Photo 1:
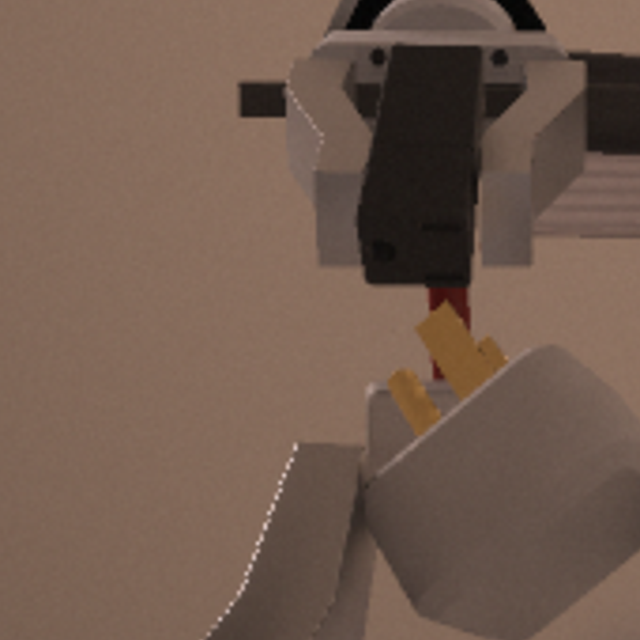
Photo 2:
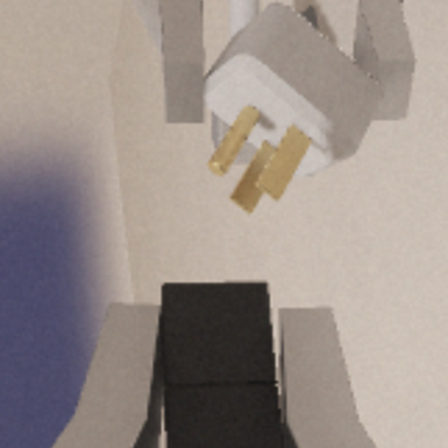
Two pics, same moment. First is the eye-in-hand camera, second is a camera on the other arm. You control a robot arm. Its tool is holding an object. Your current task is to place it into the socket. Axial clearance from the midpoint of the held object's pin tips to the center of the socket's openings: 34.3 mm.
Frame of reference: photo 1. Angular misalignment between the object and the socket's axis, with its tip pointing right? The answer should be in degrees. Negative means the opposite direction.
-29

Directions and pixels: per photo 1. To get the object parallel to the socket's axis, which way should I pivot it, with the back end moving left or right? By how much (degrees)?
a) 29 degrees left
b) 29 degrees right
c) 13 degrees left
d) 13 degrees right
a

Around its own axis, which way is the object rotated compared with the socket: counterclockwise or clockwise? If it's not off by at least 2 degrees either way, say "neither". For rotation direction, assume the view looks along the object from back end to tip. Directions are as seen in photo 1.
Counterclockwise

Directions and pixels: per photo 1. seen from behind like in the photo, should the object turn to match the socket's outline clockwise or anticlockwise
clockwise

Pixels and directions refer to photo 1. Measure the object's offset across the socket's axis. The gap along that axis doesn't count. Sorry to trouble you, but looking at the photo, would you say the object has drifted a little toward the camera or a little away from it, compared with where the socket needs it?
toward

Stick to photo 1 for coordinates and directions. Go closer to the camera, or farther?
Farther.
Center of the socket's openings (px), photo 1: (414, 252)
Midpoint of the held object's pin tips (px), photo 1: (428, 353)
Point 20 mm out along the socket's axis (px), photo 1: (404, 336)
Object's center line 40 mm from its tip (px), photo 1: (563, 554)
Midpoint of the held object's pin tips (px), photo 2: (235, 186)
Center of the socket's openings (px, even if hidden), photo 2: (214, 302)
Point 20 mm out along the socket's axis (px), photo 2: (210, 213)
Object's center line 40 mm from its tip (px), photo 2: (307, 65)
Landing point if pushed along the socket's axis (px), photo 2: (245, 326)
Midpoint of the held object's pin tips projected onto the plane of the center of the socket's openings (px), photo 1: (443, 202)
